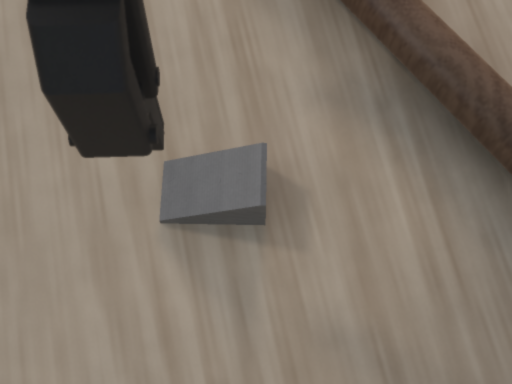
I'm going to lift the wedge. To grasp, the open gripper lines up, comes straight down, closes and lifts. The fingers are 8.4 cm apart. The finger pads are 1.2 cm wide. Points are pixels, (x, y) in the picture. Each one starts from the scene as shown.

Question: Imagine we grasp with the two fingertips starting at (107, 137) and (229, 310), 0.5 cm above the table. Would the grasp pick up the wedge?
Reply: No

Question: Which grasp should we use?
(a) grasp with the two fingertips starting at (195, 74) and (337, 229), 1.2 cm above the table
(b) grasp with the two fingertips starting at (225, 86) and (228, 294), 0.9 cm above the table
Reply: (b)

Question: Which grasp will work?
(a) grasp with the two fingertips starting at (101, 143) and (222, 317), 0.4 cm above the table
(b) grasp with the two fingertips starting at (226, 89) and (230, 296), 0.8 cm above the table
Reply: (b)
